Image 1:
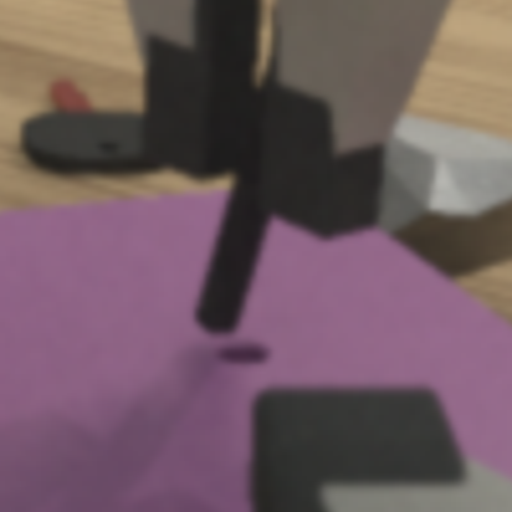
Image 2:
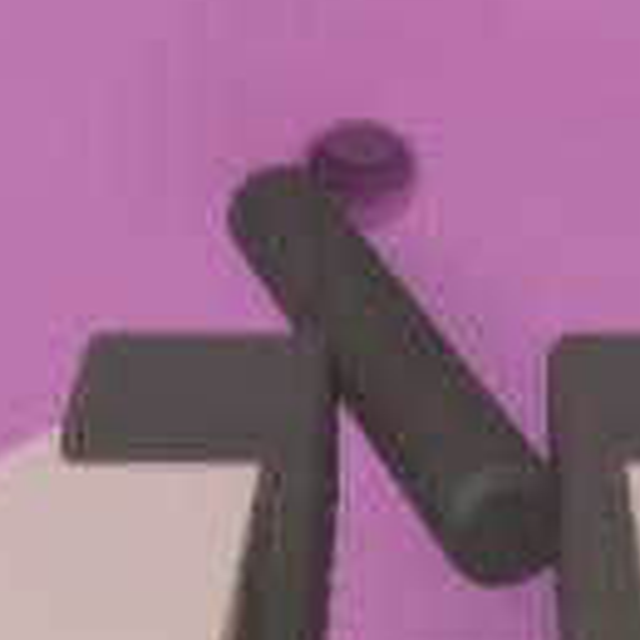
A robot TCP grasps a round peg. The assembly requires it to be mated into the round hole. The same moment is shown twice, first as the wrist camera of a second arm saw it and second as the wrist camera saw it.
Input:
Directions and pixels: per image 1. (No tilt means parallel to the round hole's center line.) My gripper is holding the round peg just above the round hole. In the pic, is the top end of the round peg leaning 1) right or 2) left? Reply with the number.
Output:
1

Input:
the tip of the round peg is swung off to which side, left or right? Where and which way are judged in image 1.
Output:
left
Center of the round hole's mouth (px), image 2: (359, 182)
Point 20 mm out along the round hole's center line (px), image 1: (255, 169)
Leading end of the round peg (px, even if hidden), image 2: (276, 210)
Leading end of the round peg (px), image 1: (214, 325)

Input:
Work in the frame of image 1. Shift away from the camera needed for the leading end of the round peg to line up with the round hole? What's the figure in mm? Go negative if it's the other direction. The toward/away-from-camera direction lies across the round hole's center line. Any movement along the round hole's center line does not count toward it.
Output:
-2.4
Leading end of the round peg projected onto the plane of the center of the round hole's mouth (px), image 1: (213, 341)
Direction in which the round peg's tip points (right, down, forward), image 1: [-0.19, 0.75, 0.63]
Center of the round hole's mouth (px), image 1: (242, 352)
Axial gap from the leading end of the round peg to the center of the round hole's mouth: 1.9 mm

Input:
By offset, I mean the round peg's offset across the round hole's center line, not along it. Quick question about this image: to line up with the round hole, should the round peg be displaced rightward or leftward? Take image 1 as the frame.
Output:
It should be displaced rightward.

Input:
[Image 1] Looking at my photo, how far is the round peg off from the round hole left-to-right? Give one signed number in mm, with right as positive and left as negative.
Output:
-3.0 mm
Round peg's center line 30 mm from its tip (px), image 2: (478, 485)
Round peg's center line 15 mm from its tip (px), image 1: (249, 209)

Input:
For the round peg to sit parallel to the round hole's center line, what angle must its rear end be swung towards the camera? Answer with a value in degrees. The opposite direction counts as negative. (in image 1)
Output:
-14
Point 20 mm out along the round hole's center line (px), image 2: (346, 343)
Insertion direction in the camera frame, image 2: [0.00, -0.37, 0.93]
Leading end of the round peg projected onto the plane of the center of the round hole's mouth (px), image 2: (278, 197)

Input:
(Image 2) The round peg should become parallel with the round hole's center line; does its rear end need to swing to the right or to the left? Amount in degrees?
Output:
Left, 17°
